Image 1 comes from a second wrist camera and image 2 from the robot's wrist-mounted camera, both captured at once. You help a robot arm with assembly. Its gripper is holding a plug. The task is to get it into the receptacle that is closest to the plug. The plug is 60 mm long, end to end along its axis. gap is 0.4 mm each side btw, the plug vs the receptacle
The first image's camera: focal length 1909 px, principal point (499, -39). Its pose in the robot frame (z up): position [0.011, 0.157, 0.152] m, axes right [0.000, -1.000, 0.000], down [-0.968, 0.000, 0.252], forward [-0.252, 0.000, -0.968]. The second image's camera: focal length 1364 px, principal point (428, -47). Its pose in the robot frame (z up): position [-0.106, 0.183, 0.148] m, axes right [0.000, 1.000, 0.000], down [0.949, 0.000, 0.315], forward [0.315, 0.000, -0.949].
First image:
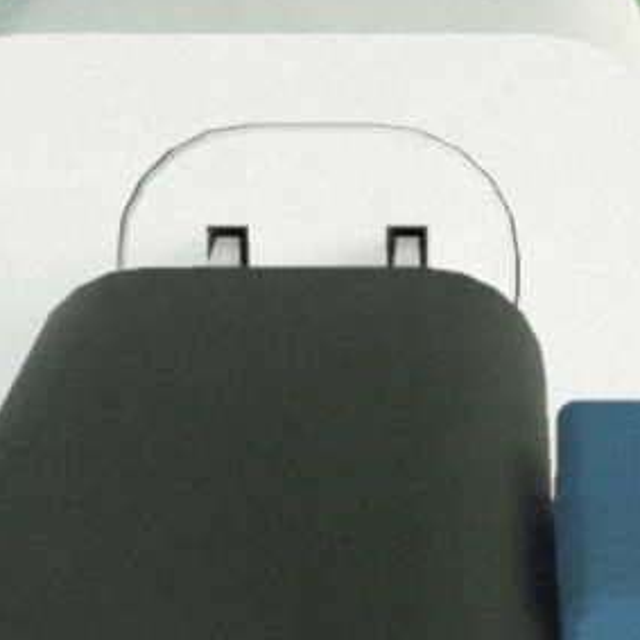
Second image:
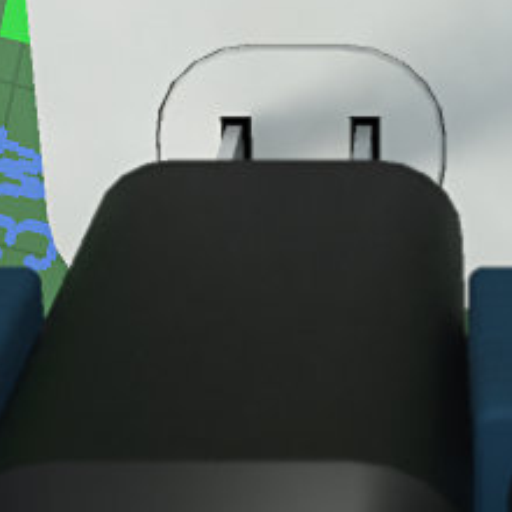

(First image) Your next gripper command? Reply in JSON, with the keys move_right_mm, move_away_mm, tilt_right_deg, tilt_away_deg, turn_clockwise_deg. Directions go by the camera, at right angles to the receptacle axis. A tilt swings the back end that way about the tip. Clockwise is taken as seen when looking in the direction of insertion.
{"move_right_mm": -0.1, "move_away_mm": 0.1, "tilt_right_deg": 0, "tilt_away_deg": 0, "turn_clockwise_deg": 0}

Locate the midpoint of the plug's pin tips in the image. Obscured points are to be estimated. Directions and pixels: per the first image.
(319, 276)

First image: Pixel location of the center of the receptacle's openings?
(318, 276)

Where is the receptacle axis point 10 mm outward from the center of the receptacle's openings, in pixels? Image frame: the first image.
(304, 338)

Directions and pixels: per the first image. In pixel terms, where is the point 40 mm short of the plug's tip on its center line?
(249, 600)

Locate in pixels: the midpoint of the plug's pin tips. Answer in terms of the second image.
(300, 153)

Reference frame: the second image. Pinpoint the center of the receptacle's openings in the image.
(301, 151)

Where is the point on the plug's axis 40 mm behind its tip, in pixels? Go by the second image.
(249, 408)

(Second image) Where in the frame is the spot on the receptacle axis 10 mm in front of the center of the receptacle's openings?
(291, 200)

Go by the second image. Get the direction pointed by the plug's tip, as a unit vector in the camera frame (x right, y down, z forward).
[0.00, -0.32, 0.95]

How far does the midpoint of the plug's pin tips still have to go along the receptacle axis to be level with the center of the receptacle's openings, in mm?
0.2 mm

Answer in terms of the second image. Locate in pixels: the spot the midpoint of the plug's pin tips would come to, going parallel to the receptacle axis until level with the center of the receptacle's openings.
(300, 152)

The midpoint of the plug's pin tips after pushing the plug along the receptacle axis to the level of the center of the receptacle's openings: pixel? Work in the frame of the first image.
(319, 275)

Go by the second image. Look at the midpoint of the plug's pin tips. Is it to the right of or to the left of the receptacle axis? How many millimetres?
Left, 0.1 mm
